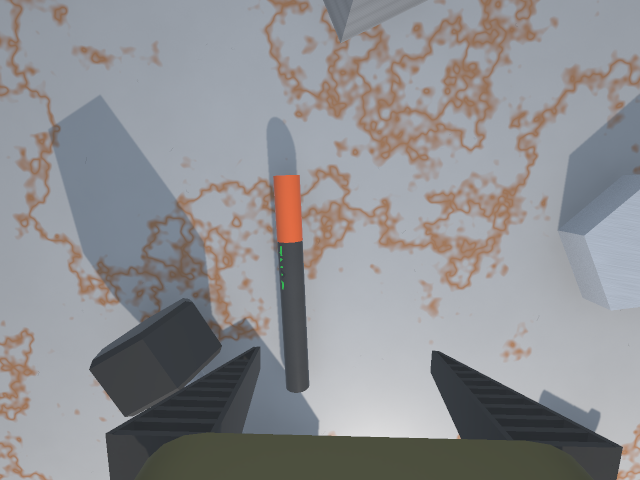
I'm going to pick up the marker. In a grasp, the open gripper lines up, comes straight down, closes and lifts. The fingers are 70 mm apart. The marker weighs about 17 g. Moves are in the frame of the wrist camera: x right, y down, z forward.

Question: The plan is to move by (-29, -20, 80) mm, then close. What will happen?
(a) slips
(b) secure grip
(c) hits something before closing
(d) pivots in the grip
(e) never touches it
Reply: b

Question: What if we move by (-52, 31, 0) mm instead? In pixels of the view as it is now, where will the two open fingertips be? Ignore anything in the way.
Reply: (134, 433) and (304, 437)

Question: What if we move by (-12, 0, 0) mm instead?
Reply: (232, 357) and (402, 361)

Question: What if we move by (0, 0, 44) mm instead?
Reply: (275, 328) and (403, 331)

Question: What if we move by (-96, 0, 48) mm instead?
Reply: (104, 326) and (229, 329)

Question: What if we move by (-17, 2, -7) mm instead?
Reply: (215, 368) and (394, 372)

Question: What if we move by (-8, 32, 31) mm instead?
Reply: (256, 397) and (394, 401)

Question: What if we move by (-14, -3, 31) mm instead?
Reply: (244, 328) and (382, 331)

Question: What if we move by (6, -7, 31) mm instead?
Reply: (283, 322) and (422, 325)
